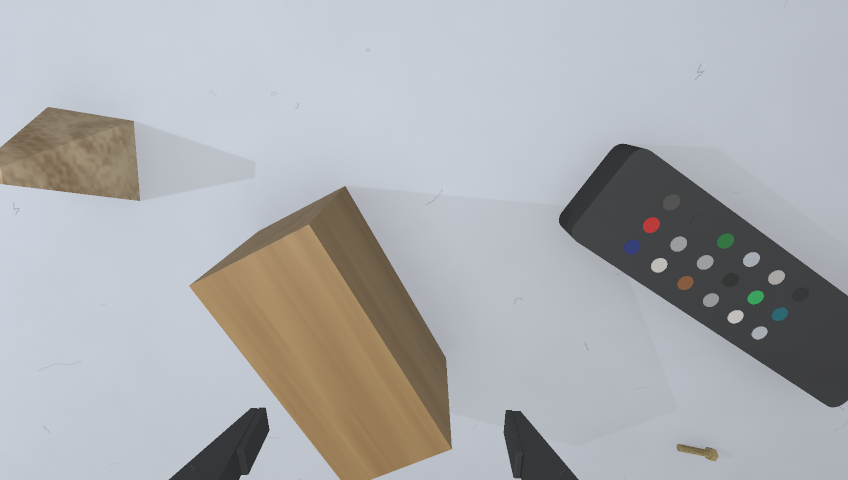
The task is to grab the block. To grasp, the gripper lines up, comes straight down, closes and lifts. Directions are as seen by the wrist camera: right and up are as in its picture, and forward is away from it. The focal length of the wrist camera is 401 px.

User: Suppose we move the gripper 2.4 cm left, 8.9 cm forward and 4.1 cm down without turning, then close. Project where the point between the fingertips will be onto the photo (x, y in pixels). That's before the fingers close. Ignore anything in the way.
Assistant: [355, 420]

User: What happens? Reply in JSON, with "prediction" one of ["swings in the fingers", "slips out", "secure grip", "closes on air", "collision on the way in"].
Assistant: {"prediction": "slips out"}
